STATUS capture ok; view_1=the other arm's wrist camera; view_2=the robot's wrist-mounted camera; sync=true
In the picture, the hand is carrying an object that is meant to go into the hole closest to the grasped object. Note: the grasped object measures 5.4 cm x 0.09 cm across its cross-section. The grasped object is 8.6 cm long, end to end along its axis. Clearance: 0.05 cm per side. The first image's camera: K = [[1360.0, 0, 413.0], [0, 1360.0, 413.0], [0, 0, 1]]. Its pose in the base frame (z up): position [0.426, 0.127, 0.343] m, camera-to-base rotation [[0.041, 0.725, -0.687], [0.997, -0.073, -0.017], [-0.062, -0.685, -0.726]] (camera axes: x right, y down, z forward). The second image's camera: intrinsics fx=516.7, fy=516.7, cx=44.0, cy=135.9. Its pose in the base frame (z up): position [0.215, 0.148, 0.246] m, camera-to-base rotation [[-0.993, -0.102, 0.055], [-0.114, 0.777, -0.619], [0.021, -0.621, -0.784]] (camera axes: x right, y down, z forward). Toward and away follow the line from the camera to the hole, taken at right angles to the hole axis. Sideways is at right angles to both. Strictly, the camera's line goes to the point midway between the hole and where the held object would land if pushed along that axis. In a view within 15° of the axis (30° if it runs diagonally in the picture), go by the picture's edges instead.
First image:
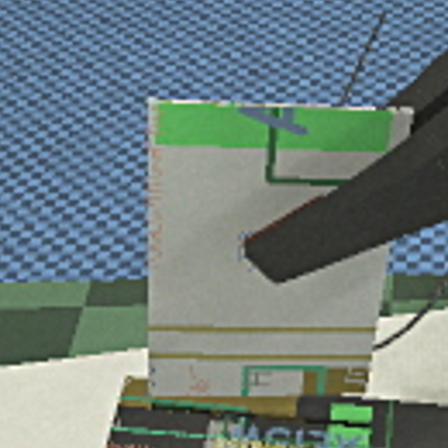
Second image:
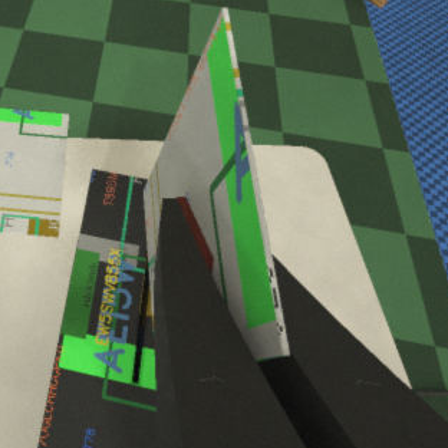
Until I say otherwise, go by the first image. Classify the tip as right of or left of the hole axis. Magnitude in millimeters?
0 mm

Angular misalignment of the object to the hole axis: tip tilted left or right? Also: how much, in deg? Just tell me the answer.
left, 4°

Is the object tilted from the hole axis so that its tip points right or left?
left

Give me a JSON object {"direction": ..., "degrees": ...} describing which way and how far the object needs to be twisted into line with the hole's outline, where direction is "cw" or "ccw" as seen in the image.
{"direction": "cw", "degrees": 11}

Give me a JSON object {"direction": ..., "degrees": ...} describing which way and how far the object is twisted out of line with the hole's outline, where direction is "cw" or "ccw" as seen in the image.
{"direction": "ccw", "degrees": 11}
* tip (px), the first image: (258, 394)
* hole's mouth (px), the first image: (260, 414)
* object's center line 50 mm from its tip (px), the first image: (271, 240)
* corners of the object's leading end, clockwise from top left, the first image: (153, 393), (359, 393), (360, 395), (153, 396)
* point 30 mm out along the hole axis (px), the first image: (258, 328)
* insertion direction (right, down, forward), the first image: [-0.07, 0.68, 0.73]
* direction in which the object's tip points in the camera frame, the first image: [-0.14, 0.68, 0.72]
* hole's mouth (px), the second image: (146, 285)
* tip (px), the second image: (150, 277)
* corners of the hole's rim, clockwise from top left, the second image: (153, 204), (159, 205), (139, 381), (132, 380)
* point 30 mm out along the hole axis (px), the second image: (165, 253)
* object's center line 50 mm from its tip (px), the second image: (191, 226)
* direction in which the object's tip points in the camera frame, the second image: [0.02, 0.45, 0.89]
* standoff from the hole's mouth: 7 mm
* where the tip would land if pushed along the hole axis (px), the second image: (146, 284)
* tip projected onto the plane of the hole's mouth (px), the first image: (258, 414)
